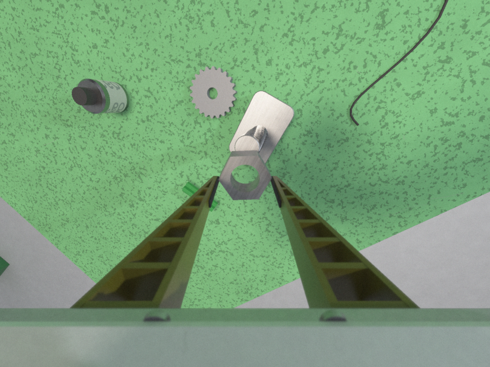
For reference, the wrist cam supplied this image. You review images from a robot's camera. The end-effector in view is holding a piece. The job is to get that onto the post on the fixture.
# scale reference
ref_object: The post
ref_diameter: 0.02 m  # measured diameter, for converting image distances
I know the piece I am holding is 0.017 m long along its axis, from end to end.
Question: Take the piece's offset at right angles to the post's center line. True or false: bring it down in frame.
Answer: False

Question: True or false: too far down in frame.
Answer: True

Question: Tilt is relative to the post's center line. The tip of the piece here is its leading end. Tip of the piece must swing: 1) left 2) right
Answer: 2

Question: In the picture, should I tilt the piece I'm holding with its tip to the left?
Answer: No
